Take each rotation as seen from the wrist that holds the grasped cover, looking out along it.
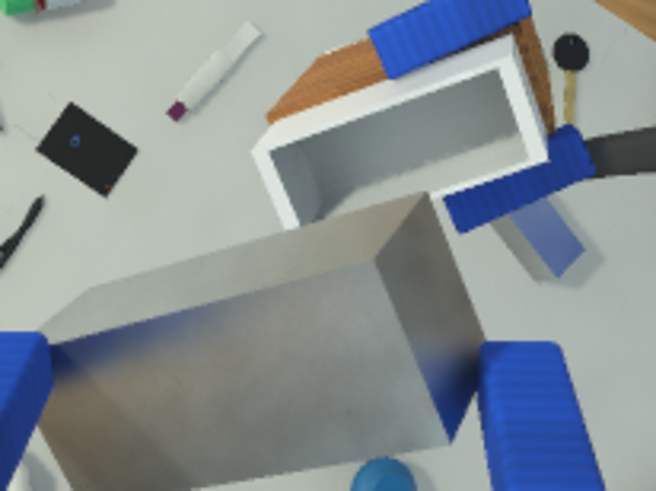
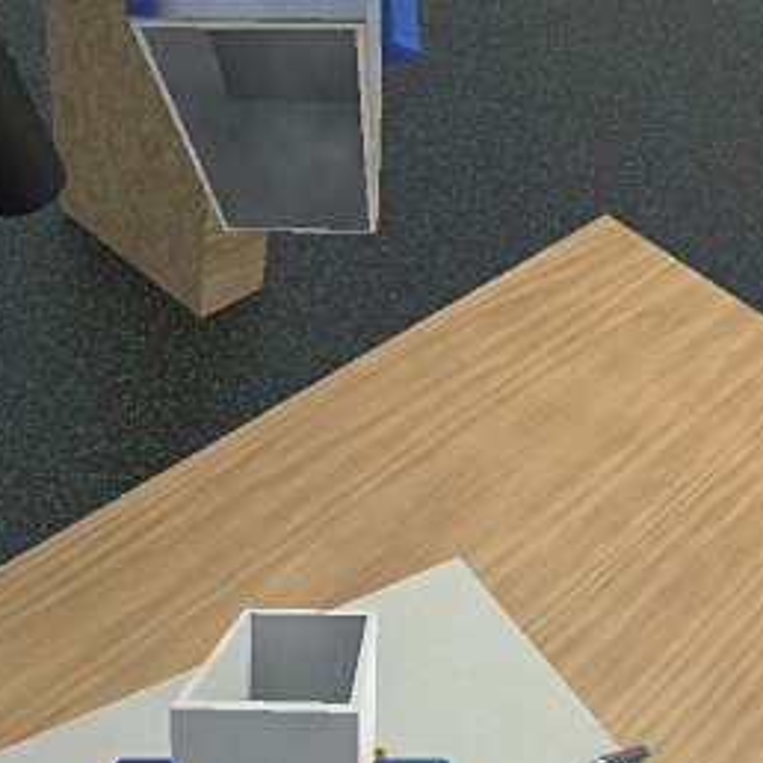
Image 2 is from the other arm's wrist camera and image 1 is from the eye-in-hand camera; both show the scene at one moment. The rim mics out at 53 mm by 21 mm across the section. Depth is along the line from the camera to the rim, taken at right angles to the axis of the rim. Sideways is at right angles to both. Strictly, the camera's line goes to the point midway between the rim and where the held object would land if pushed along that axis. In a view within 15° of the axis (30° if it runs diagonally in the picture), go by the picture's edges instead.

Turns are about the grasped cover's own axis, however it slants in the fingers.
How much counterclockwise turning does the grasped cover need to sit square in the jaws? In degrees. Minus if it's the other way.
-25
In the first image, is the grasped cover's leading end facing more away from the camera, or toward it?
away
